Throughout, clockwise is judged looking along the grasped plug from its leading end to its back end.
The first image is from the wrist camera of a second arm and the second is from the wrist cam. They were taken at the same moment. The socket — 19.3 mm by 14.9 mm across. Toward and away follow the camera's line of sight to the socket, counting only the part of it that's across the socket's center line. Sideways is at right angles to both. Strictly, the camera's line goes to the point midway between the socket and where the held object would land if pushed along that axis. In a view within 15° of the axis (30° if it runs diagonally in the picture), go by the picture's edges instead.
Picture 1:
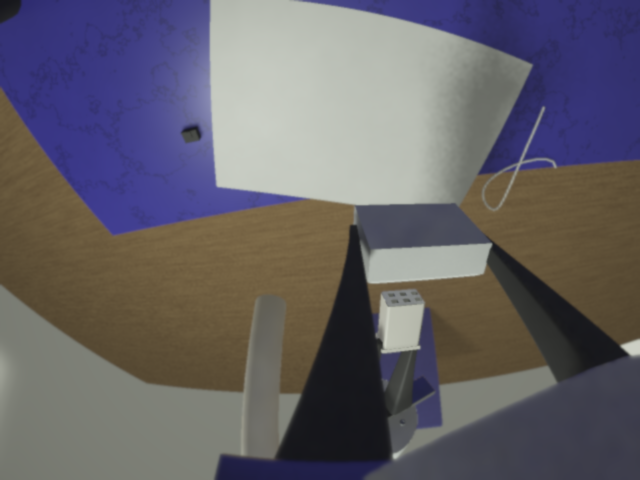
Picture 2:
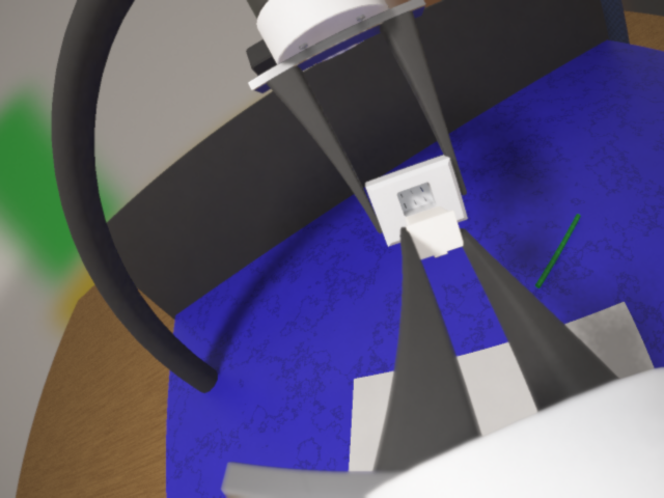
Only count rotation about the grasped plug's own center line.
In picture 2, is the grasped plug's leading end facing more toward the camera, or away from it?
Away
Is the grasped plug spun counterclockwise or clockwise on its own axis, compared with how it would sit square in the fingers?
Clockwise
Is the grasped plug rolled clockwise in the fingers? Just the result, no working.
Yes
